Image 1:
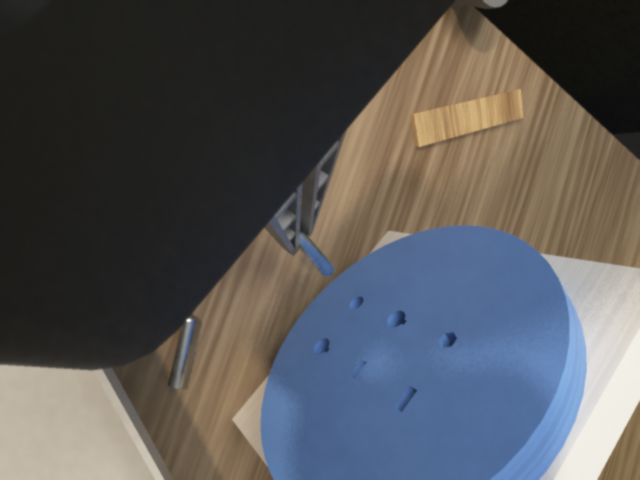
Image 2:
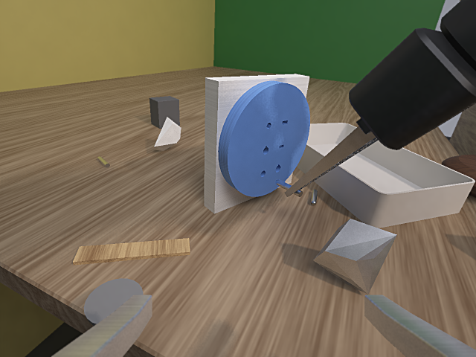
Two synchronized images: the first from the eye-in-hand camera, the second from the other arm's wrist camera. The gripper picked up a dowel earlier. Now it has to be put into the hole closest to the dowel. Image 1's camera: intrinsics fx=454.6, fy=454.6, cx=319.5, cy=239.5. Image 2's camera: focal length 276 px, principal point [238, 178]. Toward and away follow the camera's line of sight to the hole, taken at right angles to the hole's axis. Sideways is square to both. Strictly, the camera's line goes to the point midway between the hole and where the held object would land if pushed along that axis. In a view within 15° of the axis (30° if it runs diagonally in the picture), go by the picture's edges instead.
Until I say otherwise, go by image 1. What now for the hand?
It's lined up and straight, so push it straight in.
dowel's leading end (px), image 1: [331, 273]
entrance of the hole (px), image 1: [356, 302]
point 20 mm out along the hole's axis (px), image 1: [331, 274]
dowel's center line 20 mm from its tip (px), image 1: [303, 242]
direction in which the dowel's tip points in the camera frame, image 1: [0.59, 0.68, 0.44]
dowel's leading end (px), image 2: [276, 181]
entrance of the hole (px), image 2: [263, 173]
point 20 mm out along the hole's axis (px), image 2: [276, 180]
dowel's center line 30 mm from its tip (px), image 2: [298, 192]
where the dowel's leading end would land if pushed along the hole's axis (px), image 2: [263, 173]
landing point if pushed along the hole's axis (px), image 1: [356, 302]
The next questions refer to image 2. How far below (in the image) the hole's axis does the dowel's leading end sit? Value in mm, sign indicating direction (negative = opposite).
+0.1
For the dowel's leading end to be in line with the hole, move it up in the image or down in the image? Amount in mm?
up, 0.1 mm
